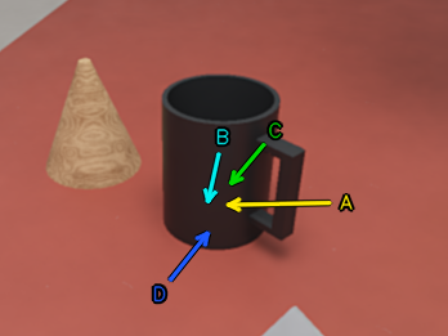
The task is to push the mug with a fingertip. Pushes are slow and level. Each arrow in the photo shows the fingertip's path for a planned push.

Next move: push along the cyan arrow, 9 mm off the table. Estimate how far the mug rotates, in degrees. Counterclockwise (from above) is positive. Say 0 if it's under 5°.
26
